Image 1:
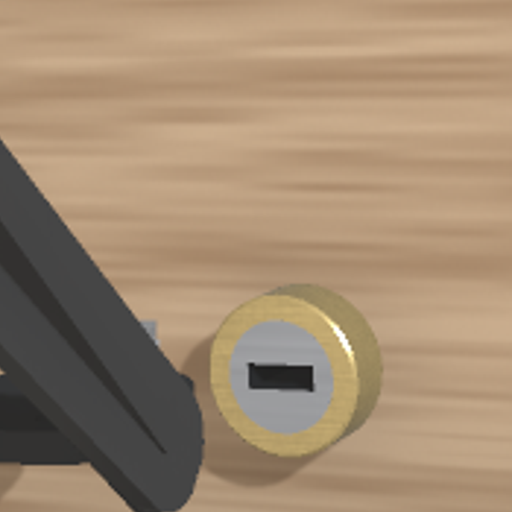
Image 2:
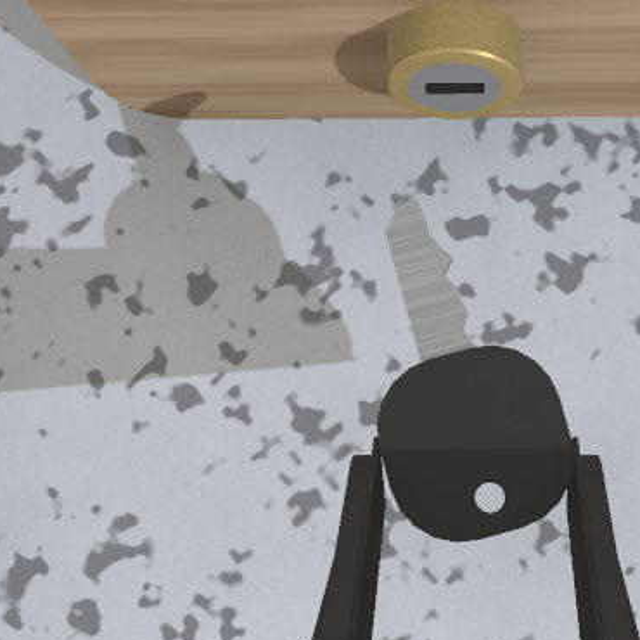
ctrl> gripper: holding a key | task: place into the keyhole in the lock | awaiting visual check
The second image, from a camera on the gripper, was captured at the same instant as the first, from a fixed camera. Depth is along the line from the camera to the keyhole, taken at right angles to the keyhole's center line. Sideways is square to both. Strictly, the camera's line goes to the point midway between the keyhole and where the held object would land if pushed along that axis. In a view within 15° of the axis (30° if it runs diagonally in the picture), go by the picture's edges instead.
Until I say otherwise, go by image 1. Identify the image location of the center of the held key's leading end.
(146, 330)
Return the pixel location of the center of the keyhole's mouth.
(280, 377)
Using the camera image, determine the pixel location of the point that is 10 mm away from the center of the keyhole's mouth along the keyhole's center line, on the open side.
(244, 395)
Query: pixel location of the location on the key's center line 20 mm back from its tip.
(104, 377)
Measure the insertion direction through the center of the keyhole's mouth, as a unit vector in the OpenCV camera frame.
[0.46, -0.13, 0.88]
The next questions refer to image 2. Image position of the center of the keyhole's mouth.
(455, 88)
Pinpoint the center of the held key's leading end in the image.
(409, 205)
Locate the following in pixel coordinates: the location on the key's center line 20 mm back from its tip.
(448, 346)
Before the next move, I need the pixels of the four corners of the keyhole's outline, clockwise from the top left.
(424, 83), (484, 82), (484, 93), (426, 94)
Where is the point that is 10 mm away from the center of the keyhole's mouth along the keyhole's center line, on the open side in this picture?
(454, 151)
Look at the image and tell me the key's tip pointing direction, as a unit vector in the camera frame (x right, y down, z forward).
[-0.27, -0.96, 0.10]
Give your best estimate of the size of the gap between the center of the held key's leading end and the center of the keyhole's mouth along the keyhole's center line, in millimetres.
22
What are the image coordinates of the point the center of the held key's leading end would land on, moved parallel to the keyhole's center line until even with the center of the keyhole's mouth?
(411, 50)
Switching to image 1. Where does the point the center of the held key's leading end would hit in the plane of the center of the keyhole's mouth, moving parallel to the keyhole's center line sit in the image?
(234, 293)
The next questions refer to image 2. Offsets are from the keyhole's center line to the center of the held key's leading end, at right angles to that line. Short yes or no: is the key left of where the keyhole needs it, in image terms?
Yes
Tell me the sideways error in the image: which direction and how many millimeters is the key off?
Left, 6 mm
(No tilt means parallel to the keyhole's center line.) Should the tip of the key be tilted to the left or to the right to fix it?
The tip should be tilted to the right.
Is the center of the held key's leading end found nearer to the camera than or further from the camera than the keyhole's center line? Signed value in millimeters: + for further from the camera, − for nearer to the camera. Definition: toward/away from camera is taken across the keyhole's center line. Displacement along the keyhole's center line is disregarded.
-10
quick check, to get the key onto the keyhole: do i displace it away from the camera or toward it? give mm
away from the camera, 10 mm
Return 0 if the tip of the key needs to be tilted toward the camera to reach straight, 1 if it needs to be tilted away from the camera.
1
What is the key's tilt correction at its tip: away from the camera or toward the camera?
The tip needs 2° away from the camera.
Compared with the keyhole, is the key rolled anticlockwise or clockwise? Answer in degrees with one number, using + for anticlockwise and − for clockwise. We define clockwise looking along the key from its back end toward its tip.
-1
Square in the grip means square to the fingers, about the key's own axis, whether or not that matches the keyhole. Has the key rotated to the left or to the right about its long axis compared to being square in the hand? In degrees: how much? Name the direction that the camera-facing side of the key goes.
1° right
